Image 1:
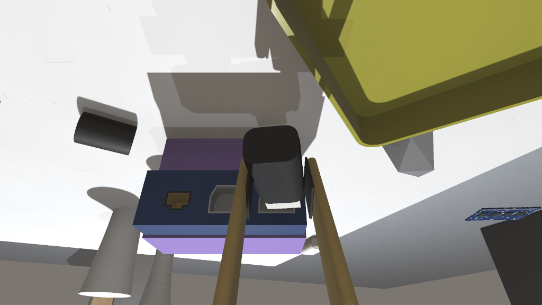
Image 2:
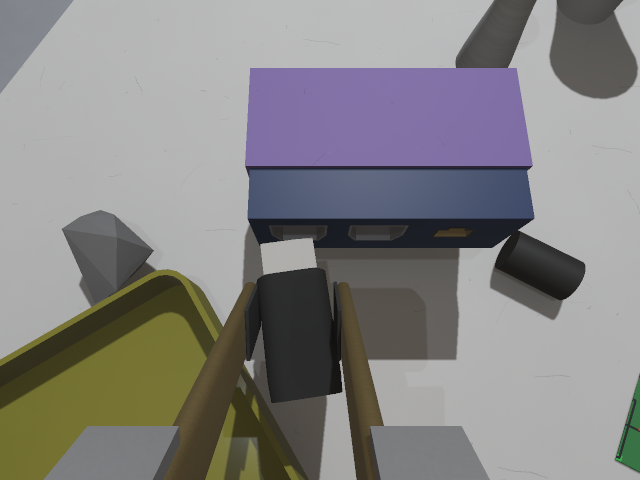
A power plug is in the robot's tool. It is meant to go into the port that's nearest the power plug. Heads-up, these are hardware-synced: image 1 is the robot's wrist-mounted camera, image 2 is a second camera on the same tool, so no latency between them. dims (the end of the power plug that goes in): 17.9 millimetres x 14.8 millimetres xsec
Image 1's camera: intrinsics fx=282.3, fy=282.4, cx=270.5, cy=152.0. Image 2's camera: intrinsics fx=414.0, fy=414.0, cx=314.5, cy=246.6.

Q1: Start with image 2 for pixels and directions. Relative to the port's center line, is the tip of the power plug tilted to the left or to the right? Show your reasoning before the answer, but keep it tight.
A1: Tip at (287, 246)
50 mm back along its center line: (306, 393)
If it were straight, that would be at (284, 394)
The difference has a component of 22.0 px to the right
At about 3.1 px/mm, that's 22.0 / 3.1 = 7.1 mm
Its back end leans asin(7.1 / 50) = 8° that way, so its tip points to the left
Final answer: Left

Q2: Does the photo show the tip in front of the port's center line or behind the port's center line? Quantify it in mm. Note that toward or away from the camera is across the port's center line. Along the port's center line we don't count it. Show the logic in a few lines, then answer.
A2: Image 2: tip at (287, 246), port at (298, 233)
Image 1: tip at (283, 195), port at (276, 198)
Let g be the gap along the axis, d the offset away from image 2's camera, and s the offset to the right in image 2
s ≈ -4.0 mm
In image 2 it looks 4.7 mm out along the axis: 0.95 g + 0.32 d = 4.7
In image 1 it looks 1.7 mm out along the axis: 0.4 g + 0.92 d + 0.01 s = 1.7
Solving: g = 5.0 mm, d = -0.3 mm
Final answer: In front, 0.3 mm

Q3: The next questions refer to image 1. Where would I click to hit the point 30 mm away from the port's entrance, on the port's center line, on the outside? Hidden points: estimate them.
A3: (277, 173)

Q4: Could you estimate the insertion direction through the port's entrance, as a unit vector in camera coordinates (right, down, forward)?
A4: [0.00, 0.54, 0.84]

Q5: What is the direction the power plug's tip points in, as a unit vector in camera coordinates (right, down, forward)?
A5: [0.14, 0.54, 0.83]

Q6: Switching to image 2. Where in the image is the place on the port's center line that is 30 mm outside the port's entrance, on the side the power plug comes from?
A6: (298, 316)

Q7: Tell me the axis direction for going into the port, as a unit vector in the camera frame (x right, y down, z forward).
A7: [0.00, -0.96, 0.29]

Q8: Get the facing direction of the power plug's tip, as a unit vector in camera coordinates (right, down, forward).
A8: [-0.14, -0.95, 0.29]

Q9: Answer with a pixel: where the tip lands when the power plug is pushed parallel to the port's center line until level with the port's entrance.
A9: (288, 233)

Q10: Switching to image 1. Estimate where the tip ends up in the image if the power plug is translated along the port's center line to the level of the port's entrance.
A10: (283, 199)
